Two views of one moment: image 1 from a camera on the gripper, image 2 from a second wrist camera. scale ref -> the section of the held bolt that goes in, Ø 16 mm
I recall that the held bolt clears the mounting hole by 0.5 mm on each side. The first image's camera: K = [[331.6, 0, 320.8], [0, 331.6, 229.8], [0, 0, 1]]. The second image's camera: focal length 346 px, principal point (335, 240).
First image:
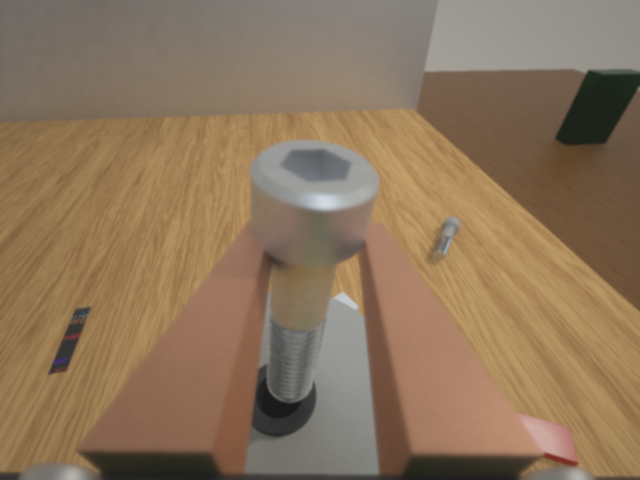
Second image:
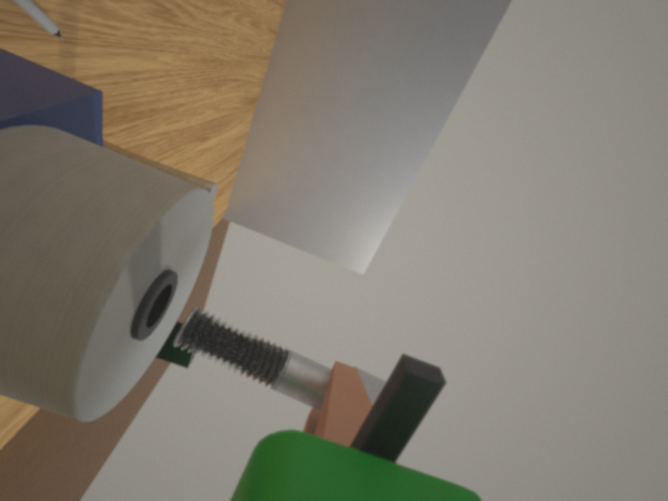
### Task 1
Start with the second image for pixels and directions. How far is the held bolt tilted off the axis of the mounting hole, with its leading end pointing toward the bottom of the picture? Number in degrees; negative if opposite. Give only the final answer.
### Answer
-4.4
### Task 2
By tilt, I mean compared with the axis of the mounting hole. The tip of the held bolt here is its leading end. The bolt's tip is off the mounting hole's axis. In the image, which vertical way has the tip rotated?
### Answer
Up
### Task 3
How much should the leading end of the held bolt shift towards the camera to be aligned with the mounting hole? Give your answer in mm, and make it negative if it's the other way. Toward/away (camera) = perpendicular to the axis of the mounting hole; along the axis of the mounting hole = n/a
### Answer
2.1
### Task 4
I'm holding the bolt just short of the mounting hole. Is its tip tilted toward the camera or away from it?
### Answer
Toward the camera.
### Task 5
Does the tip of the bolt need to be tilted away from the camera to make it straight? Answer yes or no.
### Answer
yes
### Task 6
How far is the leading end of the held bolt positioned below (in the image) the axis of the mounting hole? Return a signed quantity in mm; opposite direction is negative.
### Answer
3.4
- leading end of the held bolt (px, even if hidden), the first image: (289, 379)
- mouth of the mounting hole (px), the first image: (279, 393)
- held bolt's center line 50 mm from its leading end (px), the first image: (302, 279)
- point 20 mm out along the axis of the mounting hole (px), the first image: (276, 364)
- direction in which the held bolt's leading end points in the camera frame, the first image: [-0.12, 0.78, 0.62]
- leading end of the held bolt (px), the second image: (185, 325)
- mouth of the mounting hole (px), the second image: (159, 305)
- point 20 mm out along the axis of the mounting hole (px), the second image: (212, 325)
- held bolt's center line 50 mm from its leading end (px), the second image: (305, 380)
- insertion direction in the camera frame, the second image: [-0.92, -0.38, -0.11]
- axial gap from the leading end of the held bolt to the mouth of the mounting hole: 10.7 mm
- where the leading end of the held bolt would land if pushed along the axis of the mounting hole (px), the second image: (156, 315)
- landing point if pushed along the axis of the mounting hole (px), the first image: (290, 394)
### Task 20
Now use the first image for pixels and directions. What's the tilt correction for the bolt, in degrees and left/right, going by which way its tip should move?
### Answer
5.5° right
